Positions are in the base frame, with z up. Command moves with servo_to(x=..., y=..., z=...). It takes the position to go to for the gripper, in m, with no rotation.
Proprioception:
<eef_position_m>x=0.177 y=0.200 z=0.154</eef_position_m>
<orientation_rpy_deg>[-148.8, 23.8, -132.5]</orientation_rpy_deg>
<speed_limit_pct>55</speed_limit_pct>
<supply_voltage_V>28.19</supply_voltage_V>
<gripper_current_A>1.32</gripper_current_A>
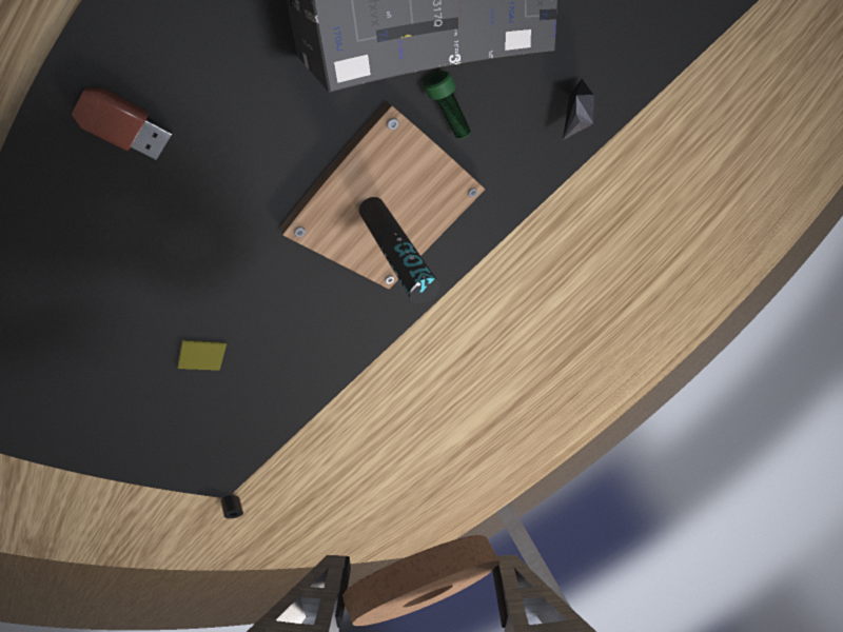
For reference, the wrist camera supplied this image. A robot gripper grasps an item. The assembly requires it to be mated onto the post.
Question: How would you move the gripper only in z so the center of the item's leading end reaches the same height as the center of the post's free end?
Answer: servo_to(x=0.177, y=0.200, z=0.064)
